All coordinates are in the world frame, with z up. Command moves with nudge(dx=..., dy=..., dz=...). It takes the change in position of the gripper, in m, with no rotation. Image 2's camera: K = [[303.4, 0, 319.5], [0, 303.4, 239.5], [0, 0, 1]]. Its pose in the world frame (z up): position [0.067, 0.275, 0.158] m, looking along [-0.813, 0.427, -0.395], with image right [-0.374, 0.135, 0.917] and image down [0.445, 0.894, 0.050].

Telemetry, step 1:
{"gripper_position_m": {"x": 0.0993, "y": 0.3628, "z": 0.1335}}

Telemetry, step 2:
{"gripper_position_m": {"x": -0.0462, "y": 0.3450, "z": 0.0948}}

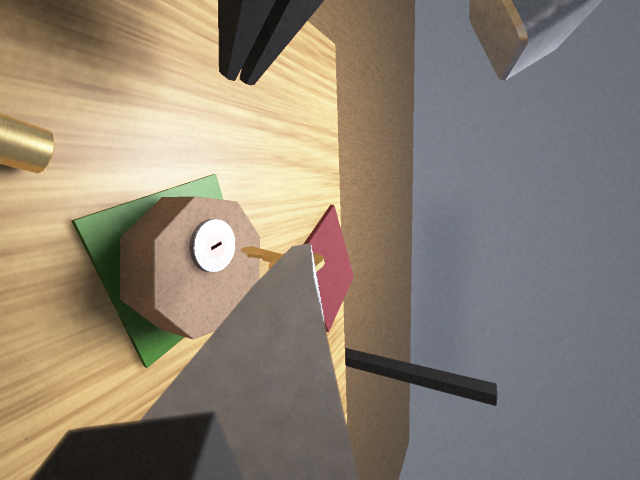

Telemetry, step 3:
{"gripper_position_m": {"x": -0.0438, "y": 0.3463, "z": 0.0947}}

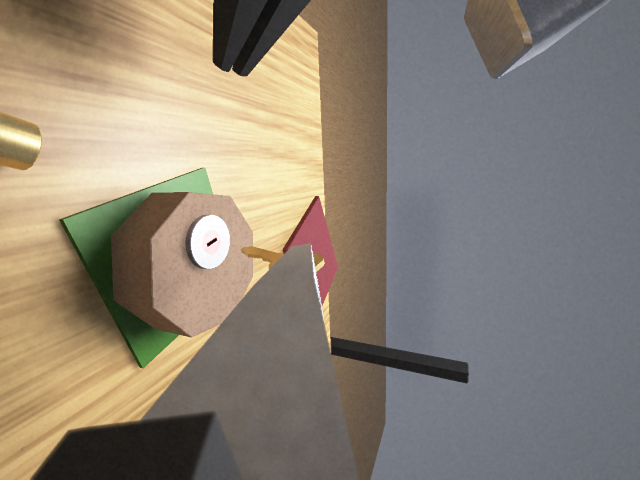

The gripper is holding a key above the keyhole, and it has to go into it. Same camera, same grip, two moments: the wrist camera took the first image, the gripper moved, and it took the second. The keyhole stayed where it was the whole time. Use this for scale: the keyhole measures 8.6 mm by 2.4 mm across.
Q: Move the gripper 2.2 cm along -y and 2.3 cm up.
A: nudge(dx=0.0000, dy=-0.0220, dz=0.0230)
